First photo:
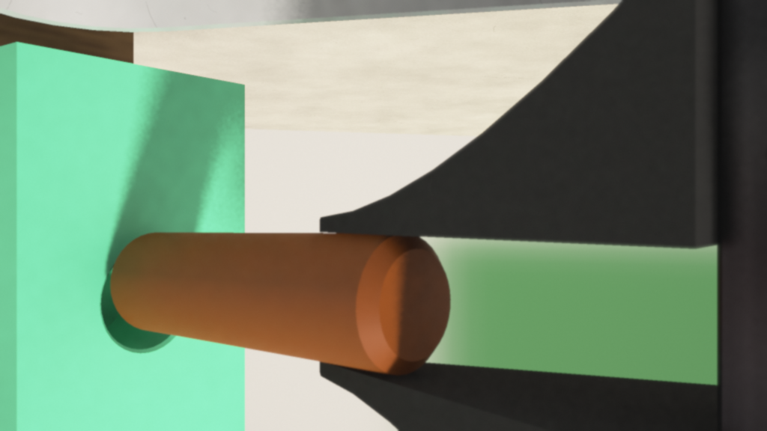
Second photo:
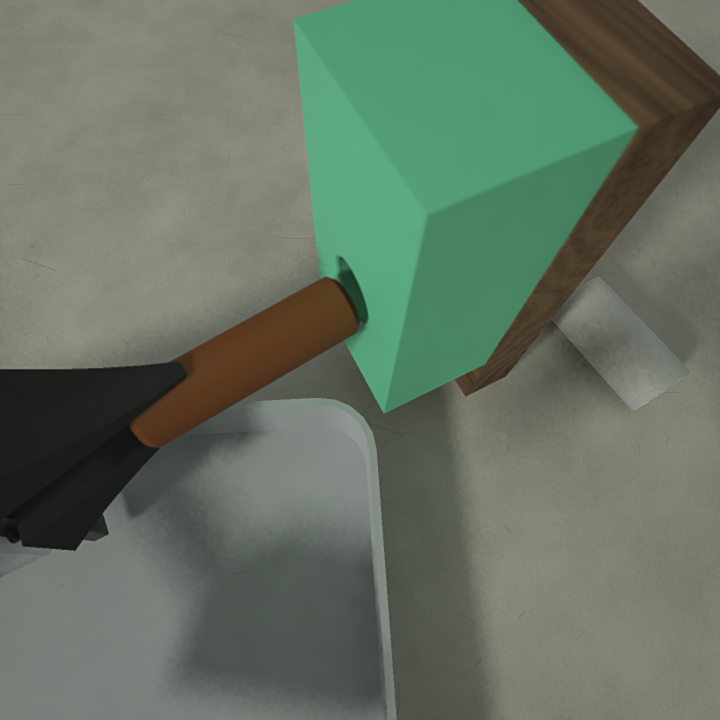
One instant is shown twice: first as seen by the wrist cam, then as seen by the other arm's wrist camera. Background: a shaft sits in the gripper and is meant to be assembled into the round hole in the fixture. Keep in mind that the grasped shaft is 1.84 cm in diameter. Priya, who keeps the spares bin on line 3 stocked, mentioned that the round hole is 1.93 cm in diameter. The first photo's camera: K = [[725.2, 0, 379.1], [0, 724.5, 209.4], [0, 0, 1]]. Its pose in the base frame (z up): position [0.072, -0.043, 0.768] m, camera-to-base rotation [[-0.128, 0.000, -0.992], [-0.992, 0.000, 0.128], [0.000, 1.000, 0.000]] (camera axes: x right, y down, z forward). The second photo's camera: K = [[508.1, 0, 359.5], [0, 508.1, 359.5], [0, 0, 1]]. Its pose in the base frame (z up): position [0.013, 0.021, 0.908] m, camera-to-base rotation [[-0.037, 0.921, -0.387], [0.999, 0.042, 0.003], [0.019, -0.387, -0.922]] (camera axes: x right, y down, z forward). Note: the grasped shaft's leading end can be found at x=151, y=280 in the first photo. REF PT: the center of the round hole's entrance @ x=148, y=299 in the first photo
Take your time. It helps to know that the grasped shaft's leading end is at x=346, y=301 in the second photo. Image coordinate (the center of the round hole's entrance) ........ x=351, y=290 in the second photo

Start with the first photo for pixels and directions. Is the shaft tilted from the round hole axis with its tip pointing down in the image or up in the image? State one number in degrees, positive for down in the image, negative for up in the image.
0
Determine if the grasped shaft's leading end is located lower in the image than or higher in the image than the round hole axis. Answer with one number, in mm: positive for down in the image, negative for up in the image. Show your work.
Tip at x=151, y=280, round hole at x=148, y=299
Gap along the axis ≈ 2.1 mm
Pushed straight in, it lands at x=144, y=280
Its miss has a component of 18.3 px up in the image
Scale that way ≈ 5.29 px/mm
Offset = 18.3 / 5.29 = 3.5 mm
Answer: -3.5
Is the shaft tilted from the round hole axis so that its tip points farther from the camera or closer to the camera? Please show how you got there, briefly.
If it were straight, the shaft would be seen about 36° from end-on
It's seen about 30° from end-on
Its back end leans 36 - 30 = 6° closer to the camera, so its tip points farther from the camera
Answer: farther
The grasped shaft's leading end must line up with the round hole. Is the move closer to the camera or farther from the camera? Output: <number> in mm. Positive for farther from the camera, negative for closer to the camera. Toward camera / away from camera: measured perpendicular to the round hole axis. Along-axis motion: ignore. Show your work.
The first photo: tip at x=151, y=280, round hole at x=148, y=299
The second photo: tip at x=346, y=301, round hole at x=351, y=290
Let g be the gap along the axis, d the offset away from the first photo's camera, and s the offset downward in the first photo
s ≈ -3.5 mm
In the first photo it looks 0.0 mm out along the axis: 0.59 g + 0.8 d + 0.02 s = 0.0
In the second photo it looks 2.7 mm out along the axis: 0.97 g + 0.07 d - 0.22 s = 2.7
Solving: g = 2.1 mm, d = -1.5 mm
Answer: 1.5
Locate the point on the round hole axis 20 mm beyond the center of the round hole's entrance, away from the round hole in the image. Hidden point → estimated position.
x=218, y=307
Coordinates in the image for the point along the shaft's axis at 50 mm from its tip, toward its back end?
x=336, y=297
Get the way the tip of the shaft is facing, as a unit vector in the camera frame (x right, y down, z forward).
[-0.74, 0.02, 0.67]
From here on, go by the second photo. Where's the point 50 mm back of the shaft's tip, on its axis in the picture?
x=186, y=392
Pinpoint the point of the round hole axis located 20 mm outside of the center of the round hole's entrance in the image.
x=285, y=318
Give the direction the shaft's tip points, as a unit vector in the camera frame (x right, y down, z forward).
[0.84, -0.50, 0.21]
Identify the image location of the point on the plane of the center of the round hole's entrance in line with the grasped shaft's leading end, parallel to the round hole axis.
x=352, y=299
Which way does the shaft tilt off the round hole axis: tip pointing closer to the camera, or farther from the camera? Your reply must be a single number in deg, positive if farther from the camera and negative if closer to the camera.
2
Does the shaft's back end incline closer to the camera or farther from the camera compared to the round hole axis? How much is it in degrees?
closer, 2 degrees
